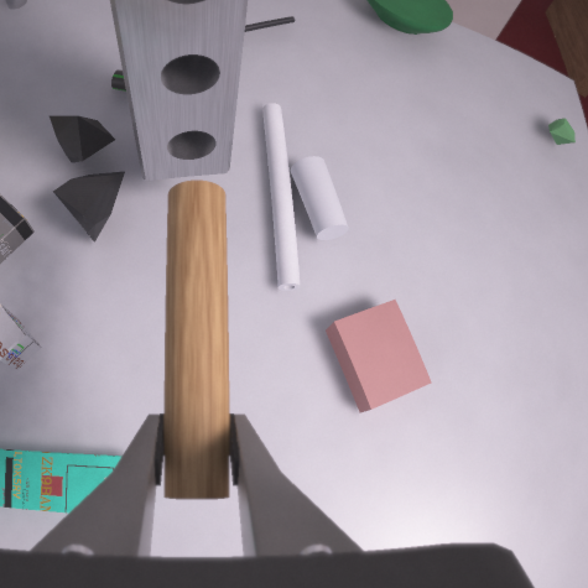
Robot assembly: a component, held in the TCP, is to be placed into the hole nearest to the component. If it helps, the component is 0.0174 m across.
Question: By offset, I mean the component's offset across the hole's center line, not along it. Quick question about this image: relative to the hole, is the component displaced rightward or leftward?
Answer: It's displaced leftward.

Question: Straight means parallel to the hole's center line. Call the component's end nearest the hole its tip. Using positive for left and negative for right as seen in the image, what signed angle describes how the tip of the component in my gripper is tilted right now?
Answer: -6°

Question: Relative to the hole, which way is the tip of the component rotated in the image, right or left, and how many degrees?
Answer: Right, 6 degrees
